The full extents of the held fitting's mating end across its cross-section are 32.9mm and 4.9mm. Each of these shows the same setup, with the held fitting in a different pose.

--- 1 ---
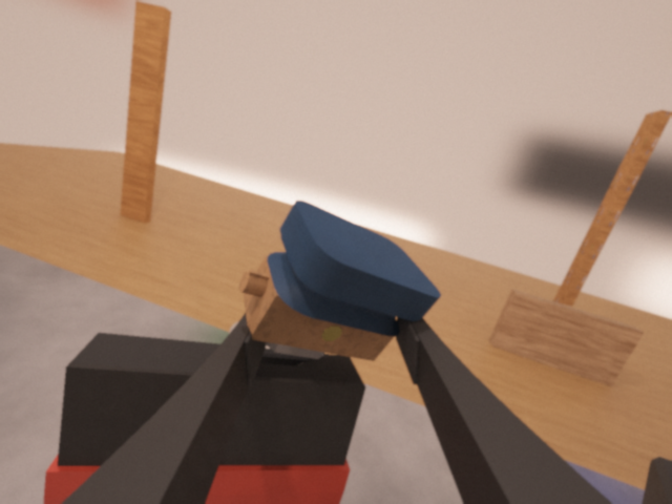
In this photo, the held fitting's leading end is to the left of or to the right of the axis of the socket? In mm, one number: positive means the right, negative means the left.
11

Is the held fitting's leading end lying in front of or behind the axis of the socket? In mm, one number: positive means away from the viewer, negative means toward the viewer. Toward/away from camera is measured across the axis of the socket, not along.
3

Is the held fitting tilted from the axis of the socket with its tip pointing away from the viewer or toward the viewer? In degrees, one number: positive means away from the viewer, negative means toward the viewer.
12.0

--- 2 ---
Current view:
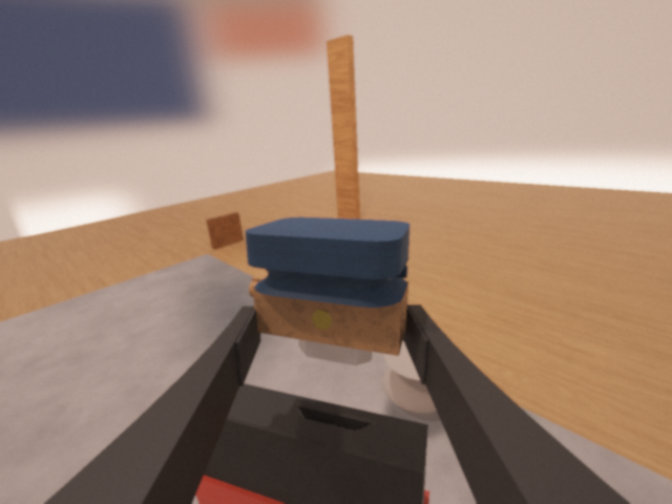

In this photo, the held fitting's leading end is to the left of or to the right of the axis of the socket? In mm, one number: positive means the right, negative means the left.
1

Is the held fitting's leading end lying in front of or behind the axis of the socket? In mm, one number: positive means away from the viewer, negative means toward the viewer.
4

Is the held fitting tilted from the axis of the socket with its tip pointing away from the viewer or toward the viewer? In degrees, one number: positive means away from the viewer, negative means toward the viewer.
-1.8

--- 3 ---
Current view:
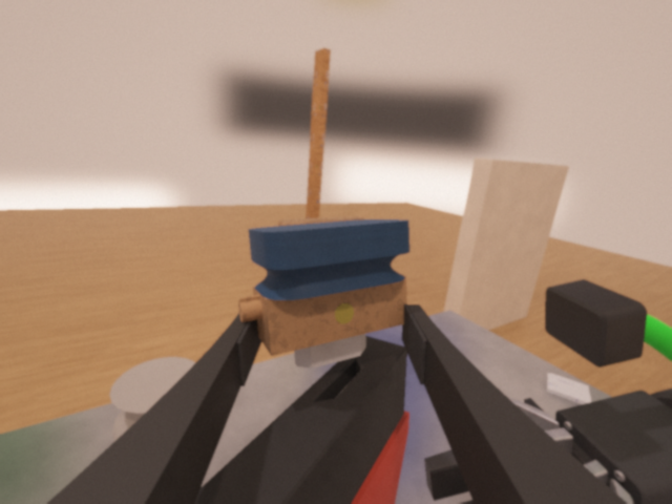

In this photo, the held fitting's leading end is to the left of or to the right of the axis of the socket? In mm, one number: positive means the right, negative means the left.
-3

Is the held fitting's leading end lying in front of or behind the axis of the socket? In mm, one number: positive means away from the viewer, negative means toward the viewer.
0

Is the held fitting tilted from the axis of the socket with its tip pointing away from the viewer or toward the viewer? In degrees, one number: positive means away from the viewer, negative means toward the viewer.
-6.6

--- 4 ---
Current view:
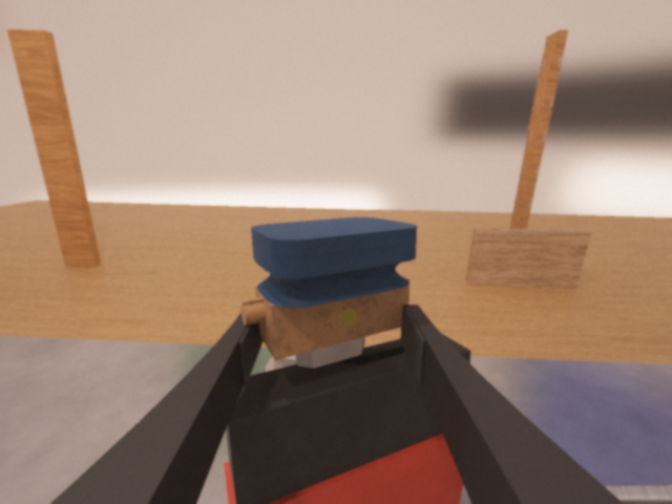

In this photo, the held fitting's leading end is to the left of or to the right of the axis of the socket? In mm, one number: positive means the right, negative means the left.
-19

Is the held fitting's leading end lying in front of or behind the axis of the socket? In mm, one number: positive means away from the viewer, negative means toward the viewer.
-9

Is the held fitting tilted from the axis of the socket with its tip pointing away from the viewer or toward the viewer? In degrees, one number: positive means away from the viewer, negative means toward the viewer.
0.0
